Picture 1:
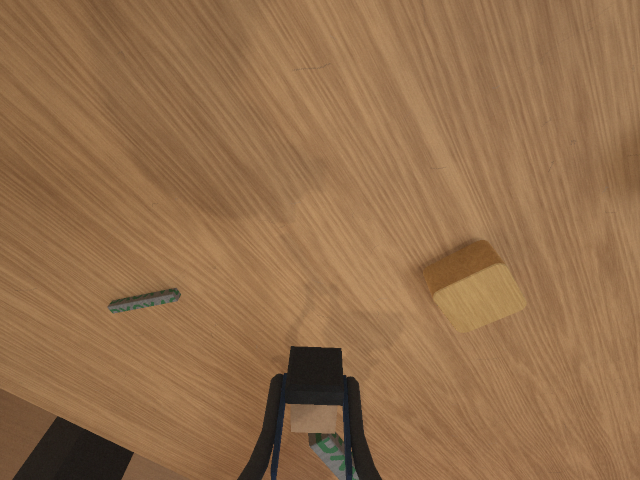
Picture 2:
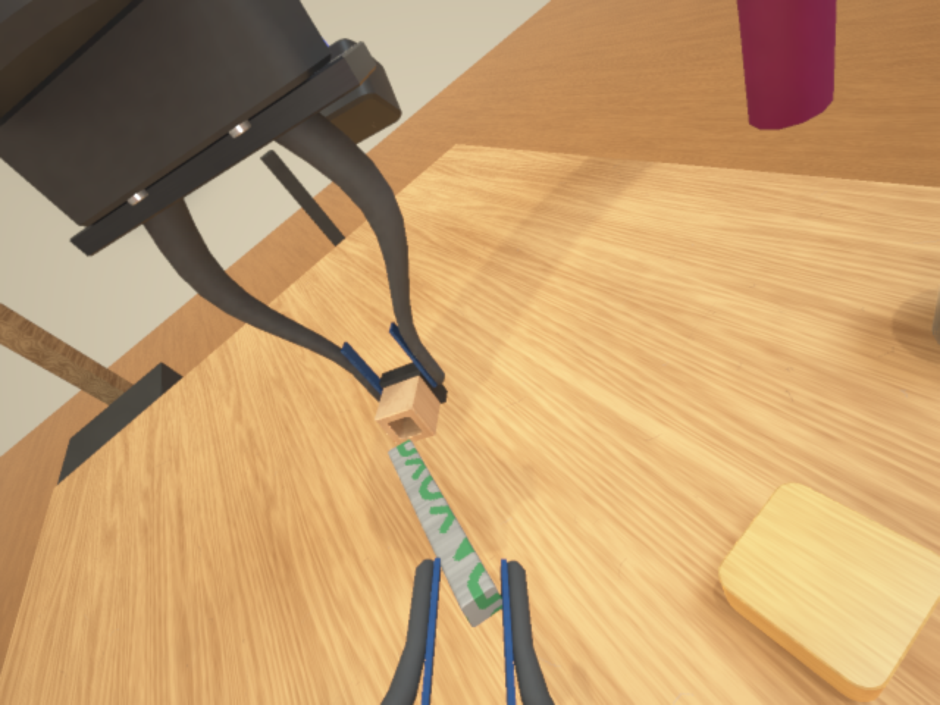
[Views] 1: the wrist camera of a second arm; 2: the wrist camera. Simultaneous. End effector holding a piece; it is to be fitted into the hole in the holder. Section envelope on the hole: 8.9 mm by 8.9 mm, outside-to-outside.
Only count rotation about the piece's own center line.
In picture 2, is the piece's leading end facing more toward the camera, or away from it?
Away
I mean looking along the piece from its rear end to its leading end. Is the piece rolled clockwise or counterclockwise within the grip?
Counterclockwise
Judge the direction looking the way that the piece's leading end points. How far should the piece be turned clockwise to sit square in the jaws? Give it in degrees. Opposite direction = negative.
22
